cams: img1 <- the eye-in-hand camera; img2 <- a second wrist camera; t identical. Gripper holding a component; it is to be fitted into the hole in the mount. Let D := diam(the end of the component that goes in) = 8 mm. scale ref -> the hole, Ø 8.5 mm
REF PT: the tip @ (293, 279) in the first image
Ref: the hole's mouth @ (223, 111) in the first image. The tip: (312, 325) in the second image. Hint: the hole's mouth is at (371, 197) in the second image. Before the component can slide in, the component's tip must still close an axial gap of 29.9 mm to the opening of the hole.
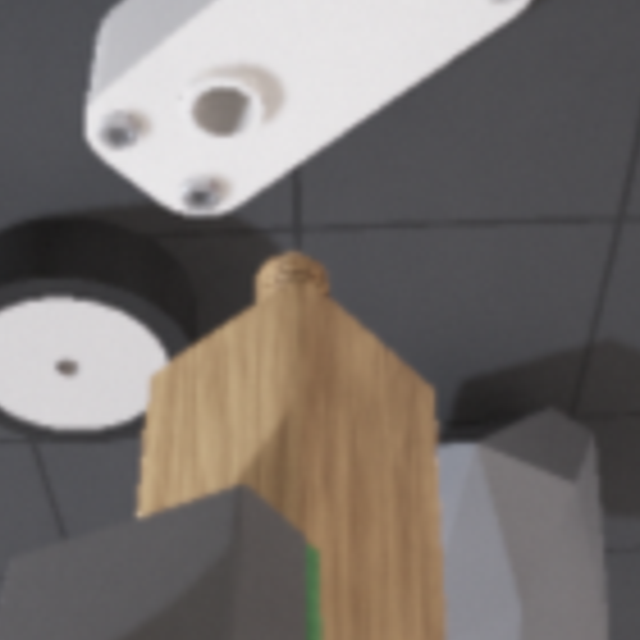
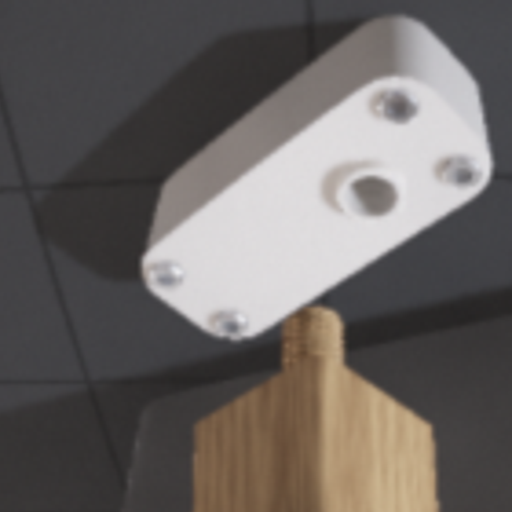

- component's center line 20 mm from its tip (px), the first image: (291, 410)
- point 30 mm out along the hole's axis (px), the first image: (222, 275)
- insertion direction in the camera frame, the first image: [-0.03, -0.76, 0.65]
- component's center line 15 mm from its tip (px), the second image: (314, 416)
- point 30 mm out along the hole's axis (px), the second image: (372, 331)
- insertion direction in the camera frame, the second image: [0.03, -0.78, 0.62]
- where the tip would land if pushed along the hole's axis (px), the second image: (320, 191)
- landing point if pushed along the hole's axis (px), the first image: (284, 116)
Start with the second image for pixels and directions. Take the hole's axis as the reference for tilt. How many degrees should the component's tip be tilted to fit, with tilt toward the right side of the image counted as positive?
3°
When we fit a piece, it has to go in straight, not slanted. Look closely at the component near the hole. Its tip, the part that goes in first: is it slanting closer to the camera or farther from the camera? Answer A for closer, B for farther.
A
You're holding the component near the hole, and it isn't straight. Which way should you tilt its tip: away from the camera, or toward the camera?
away
